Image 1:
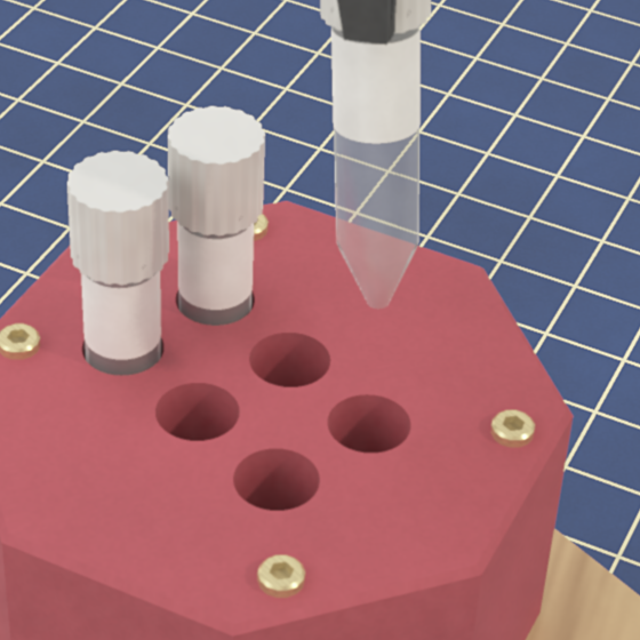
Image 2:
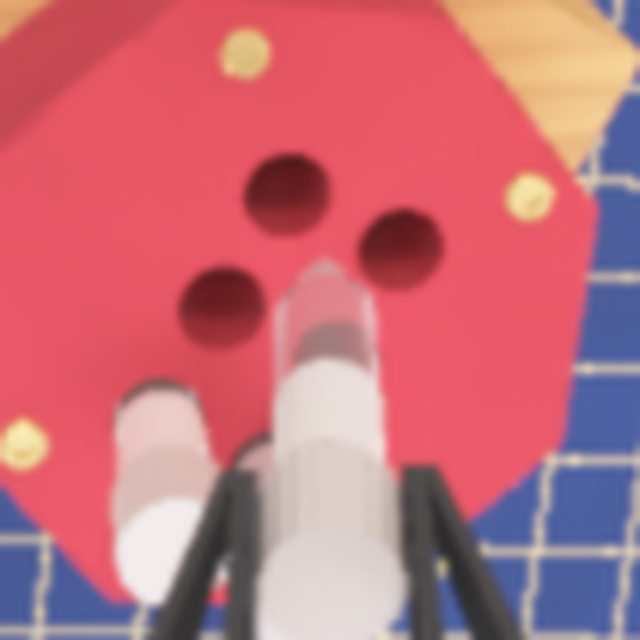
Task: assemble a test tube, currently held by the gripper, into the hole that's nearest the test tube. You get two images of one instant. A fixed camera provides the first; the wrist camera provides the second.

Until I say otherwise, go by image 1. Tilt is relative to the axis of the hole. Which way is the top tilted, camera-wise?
Away from the camera.
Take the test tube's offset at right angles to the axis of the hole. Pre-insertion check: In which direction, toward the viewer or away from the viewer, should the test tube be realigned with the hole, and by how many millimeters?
Away from the viewer, 1.1 mm
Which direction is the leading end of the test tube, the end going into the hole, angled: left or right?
right
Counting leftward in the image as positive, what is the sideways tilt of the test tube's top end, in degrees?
4°
